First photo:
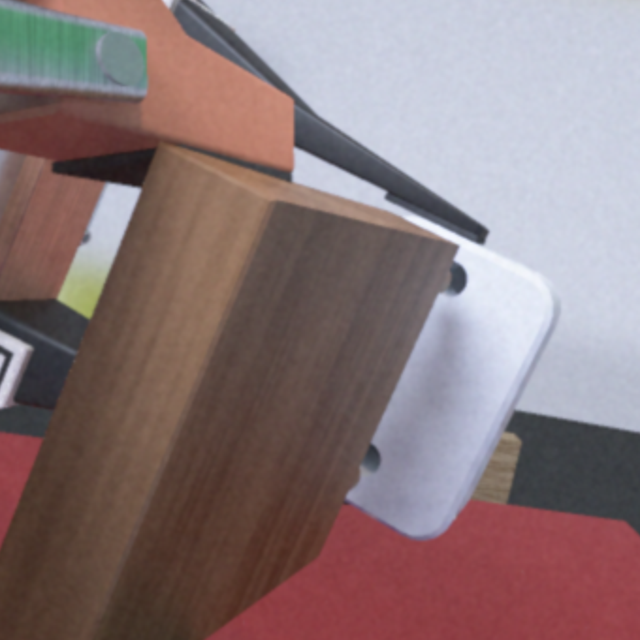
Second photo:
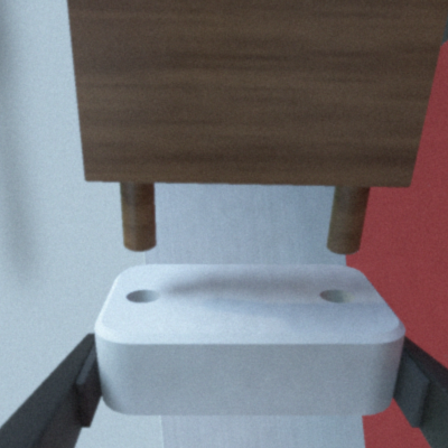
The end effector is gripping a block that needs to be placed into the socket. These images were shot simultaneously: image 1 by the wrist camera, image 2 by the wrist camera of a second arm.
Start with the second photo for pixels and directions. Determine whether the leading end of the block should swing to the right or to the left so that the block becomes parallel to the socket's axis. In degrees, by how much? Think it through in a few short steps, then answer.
Leading end at (241, 248)
30 mm back along its center line: (250, 99)
If it were straight, that would be at (246, 98)
The difference has a component of 3.7 px to the right
At about 5.21 px/mm, that's 3.7 / 5.21 = 0.7 mm
Its tail end leans asin(0.7 / 30) = 1° that way, so its leading end points to the left
Answer: 1 degree right
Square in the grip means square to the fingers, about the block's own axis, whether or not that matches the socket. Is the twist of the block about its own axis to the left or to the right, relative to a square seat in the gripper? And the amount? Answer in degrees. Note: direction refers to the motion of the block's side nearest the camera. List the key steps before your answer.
Across its leading end, its midline runs from (124, 246) to (357, 250)
Square in the fingers, that would run from (130, 267) to (333, 232)
So it's rolled about 27° to the left
Answer: 27 degrees left
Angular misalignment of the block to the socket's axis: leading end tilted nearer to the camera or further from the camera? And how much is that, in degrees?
3 degrees further
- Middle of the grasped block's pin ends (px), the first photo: (389, 376)
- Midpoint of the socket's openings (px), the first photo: (406, 370)
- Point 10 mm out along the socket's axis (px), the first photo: (390, 375)
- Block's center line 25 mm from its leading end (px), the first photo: (330, 393)
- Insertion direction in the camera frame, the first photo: [0.23, 0.00, 0.97]
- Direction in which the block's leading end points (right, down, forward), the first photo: [0.29, 0.01, 0.96]
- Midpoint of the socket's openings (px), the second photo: (240, 296)
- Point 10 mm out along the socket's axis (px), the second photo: (241, 254)
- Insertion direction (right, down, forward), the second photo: [0.00, 0.89, 0.45]
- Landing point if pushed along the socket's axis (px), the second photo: (240, 295)
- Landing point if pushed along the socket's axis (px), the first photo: (407, 370)
